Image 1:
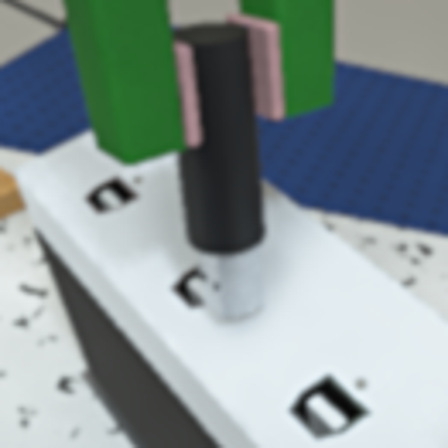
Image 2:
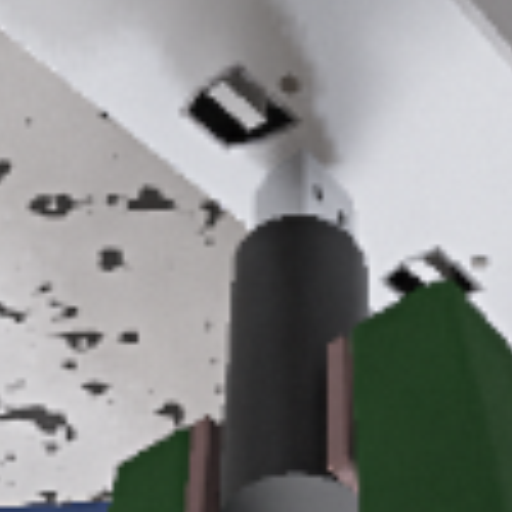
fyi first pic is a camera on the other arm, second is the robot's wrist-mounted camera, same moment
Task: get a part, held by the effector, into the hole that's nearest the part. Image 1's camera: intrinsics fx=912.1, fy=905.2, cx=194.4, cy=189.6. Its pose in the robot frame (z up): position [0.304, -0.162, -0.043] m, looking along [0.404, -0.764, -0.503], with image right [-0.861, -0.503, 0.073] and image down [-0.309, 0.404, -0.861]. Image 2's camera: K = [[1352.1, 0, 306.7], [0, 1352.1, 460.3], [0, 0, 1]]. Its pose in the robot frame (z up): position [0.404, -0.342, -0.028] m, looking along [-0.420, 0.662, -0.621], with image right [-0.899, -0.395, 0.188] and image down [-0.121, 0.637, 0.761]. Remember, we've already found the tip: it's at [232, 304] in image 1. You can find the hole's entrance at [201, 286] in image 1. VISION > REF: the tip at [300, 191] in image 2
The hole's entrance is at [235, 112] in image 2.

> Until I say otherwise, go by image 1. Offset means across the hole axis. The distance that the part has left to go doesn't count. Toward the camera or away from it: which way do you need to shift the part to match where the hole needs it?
Away
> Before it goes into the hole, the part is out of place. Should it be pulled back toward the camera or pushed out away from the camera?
Pushed out
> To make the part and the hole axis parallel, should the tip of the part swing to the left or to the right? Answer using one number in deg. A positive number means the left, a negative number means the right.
-6
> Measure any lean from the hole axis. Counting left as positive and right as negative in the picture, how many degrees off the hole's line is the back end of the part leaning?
-6°
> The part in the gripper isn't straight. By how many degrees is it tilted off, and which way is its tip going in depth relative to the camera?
15°, tip toward the camera
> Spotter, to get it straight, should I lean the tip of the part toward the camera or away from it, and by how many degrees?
Away from the camera, 15°
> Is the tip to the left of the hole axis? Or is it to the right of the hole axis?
Right
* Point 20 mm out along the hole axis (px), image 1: [179, 197]
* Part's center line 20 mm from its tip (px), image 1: [221, 191]
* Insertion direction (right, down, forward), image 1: [0.17, 0.76, 0.62]
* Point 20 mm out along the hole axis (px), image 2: [220, 282]
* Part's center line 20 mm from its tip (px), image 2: [299, 321]
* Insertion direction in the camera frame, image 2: [0.04, -0.88, 0.48]
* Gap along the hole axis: 3.1 mm
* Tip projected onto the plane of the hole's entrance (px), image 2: [302, 167]
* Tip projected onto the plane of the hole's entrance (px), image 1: [235, 317]
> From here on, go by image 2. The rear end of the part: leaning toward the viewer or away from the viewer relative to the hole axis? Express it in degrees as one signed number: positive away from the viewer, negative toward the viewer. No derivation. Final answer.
-16
